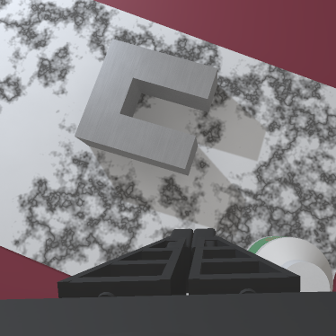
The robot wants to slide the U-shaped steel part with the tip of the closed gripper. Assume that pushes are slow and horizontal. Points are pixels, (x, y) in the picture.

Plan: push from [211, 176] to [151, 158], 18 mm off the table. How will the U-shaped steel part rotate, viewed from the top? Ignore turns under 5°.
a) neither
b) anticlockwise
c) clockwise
c

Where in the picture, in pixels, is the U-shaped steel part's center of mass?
[145, 107]

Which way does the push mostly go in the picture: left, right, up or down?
left
